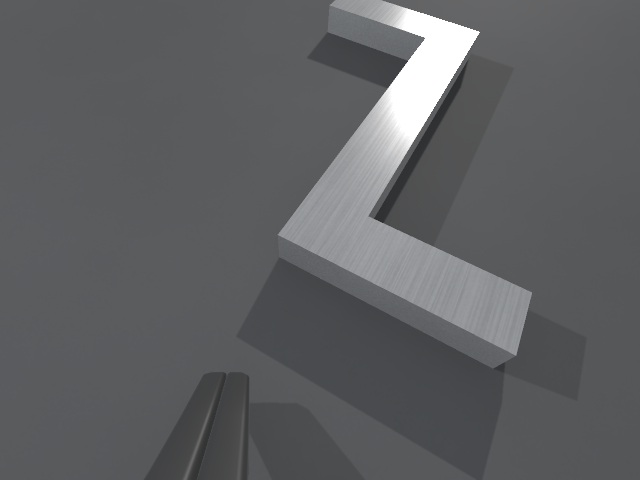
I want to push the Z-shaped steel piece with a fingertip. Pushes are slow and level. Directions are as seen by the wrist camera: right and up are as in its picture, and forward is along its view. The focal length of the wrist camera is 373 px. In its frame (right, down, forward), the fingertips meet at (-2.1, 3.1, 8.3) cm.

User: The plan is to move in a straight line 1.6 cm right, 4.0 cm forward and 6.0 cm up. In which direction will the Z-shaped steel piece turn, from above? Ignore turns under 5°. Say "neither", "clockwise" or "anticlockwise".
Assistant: clockwise
